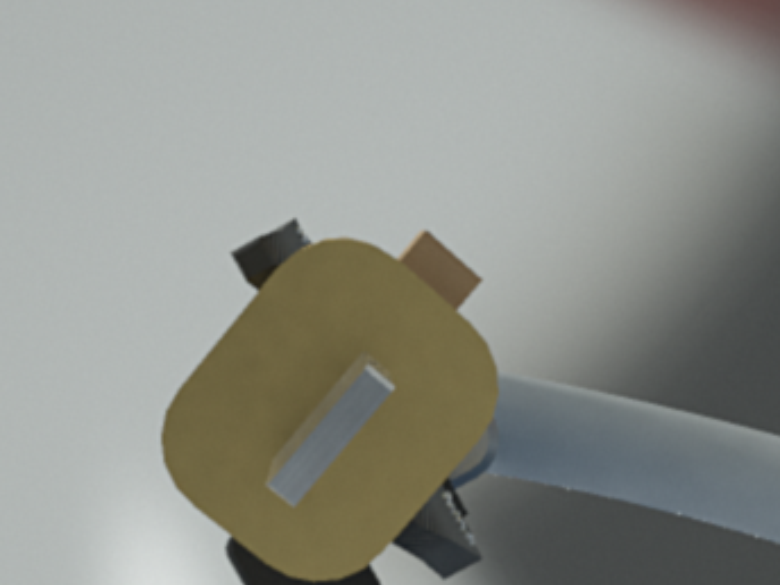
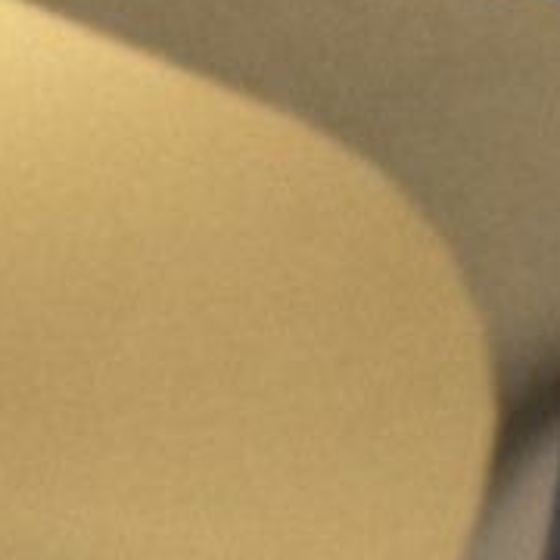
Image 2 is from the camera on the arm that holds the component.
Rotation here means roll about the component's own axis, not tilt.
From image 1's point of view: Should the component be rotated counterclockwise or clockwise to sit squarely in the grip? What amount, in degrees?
21 degrees clockwise

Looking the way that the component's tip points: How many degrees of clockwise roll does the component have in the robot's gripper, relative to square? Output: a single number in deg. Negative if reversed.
21

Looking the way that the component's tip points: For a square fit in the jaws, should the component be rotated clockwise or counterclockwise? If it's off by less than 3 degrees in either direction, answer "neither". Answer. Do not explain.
Counterclockwise

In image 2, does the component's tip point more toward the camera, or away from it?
Away
